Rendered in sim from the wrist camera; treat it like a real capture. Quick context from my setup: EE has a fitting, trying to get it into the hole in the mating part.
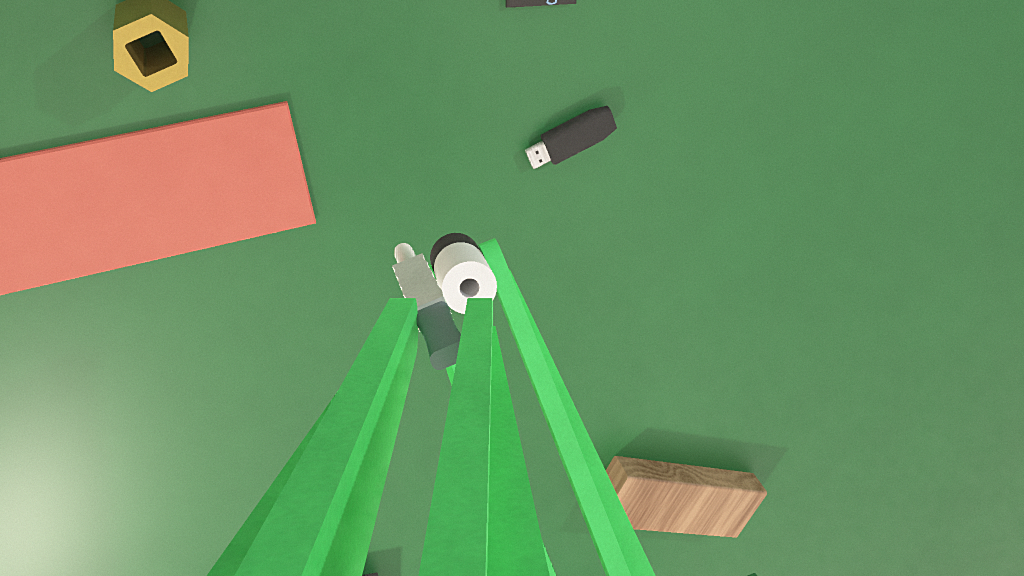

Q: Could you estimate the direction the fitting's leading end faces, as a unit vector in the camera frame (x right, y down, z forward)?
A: [-0.23, -0.29, 0.93]
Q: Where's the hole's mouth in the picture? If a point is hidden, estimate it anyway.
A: (469, 288)
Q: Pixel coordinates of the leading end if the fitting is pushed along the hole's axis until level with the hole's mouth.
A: (402, 249)
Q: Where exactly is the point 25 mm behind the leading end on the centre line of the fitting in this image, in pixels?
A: (419, 286)
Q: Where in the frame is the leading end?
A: (403, 251)
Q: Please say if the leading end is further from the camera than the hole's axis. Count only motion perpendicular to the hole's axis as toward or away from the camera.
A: no
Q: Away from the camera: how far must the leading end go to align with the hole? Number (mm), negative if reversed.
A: +13.3
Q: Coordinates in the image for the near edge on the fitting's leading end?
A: (399, 243)
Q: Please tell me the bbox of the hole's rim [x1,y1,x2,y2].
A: [459, 278, 479, 297]
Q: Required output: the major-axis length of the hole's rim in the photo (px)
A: 20
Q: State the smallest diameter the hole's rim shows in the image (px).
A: 19
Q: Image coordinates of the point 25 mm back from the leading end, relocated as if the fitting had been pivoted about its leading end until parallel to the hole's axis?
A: (414, 290)
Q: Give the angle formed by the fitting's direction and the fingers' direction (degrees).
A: 13
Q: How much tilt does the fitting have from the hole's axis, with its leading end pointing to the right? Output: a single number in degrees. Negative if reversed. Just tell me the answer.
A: -2
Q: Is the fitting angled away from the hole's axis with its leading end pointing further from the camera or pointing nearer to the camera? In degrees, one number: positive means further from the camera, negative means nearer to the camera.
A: +1
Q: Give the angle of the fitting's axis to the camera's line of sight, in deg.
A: 16
